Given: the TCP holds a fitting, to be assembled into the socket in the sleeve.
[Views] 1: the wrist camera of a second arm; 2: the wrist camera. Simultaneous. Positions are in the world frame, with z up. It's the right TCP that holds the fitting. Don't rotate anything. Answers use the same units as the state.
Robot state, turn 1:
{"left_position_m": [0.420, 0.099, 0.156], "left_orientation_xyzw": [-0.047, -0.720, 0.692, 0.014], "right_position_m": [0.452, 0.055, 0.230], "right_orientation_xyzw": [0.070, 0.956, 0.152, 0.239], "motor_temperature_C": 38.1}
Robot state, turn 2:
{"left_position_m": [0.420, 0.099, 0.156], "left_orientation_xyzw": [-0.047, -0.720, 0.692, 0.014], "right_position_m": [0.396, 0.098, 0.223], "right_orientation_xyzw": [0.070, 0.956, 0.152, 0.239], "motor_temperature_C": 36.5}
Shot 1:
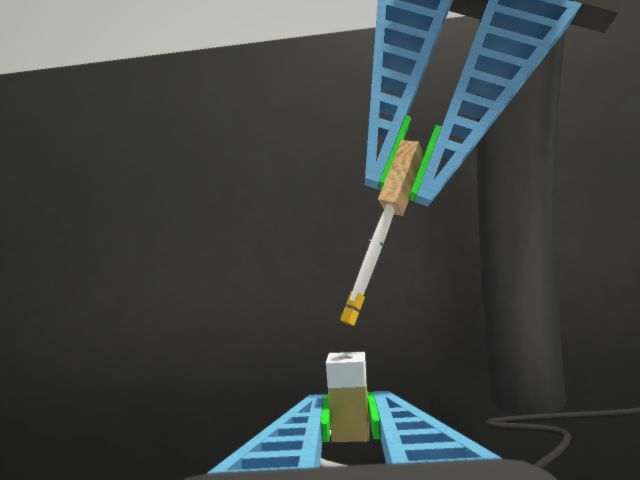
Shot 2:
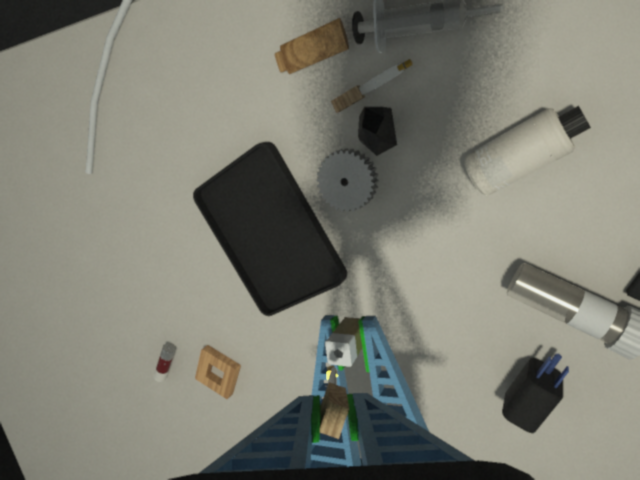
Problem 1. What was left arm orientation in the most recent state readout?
[-0.047, -0.720, 0.692, 0.014]
